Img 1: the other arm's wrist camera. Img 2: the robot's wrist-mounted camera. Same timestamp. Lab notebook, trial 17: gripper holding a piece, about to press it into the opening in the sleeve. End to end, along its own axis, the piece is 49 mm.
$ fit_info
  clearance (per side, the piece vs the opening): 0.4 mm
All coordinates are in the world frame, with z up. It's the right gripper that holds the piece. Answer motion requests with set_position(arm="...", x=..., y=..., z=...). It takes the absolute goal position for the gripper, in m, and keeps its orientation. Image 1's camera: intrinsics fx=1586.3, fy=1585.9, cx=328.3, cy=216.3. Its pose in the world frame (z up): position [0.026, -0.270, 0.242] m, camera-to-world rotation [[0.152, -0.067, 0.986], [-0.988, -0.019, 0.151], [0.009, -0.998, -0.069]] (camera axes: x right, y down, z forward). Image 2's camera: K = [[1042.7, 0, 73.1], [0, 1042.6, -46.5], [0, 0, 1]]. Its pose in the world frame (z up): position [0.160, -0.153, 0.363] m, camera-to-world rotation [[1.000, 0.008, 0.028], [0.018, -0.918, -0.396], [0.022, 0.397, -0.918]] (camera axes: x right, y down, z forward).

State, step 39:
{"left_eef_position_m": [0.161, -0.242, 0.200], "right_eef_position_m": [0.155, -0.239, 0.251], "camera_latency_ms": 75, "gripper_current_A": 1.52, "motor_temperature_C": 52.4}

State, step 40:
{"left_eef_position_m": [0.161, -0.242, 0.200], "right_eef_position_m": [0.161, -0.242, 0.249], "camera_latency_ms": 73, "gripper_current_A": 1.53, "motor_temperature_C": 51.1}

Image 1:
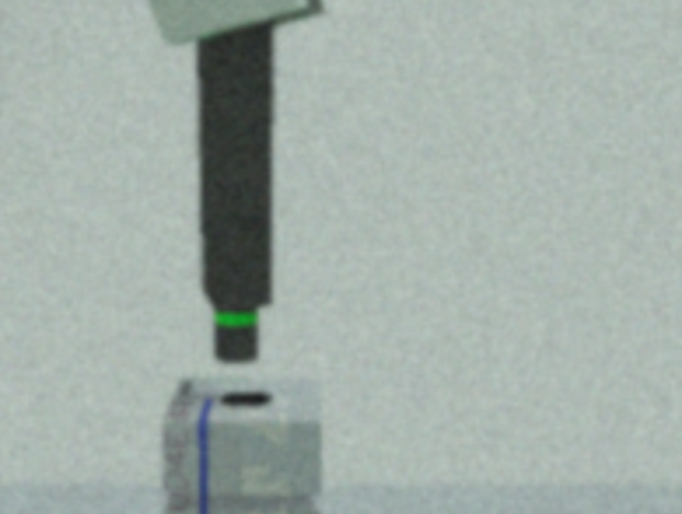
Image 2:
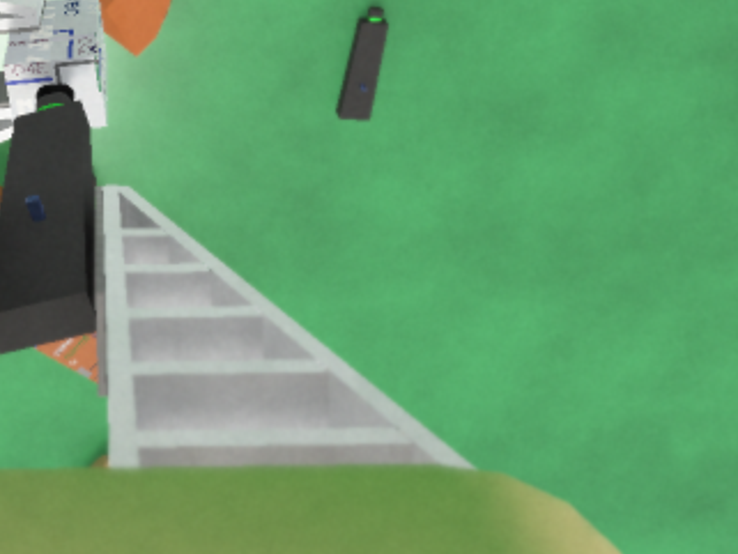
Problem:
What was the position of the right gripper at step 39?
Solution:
[0.155, -0.239, 0.251]
